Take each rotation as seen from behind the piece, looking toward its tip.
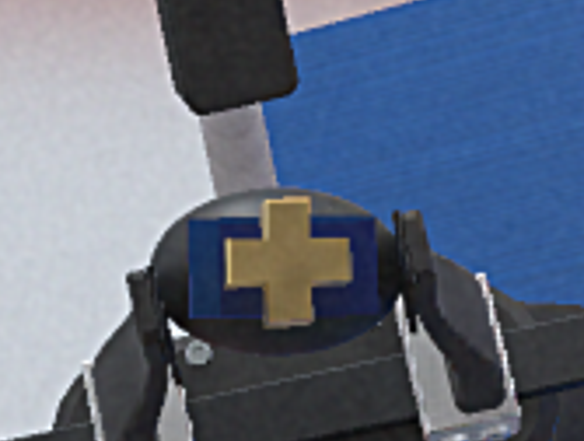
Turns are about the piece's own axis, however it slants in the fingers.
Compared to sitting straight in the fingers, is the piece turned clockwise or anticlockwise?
Anticlockwise
